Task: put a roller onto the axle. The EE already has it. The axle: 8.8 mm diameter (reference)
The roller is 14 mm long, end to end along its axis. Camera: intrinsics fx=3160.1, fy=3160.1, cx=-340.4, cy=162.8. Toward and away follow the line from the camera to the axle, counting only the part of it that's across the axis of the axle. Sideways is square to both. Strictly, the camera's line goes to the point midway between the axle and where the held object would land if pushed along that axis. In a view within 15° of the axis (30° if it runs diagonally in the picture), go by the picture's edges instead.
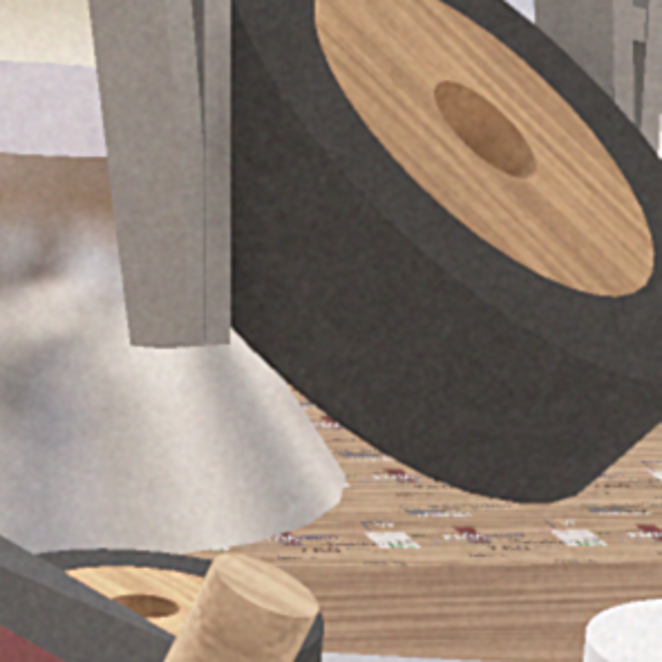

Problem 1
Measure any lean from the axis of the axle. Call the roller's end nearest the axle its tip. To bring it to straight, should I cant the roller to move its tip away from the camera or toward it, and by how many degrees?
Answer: Tip toward the camera, 10.0°
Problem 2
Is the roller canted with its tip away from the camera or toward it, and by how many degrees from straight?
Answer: Tip away from the camera, 10.0°
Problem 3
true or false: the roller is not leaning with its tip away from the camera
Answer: false
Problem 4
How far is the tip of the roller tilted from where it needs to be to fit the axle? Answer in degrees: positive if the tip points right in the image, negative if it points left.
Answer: -17.5°
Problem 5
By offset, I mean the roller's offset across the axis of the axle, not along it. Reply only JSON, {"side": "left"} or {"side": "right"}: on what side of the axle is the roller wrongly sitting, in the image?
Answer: {"side": "left"}
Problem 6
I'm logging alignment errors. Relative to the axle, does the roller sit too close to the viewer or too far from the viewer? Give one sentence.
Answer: It sits too close to the viewer.
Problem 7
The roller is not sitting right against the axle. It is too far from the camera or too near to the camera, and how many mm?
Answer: Too near to the camera, by 7.5 mm.
